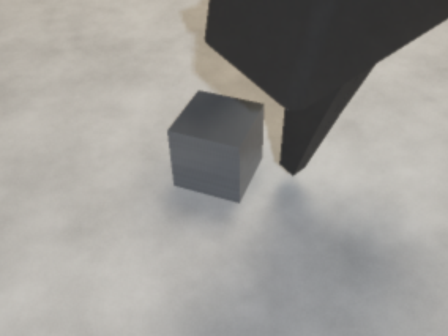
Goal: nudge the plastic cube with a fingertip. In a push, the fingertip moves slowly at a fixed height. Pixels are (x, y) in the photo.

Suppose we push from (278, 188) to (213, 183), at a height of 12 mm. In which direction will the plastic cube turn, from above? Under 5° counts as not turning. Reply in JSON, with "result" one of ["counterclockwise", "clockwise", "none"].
{"result": "clockwise"}

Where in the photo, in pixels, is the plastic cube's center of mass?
(218, 145)

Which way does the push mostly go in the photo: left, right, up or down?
left
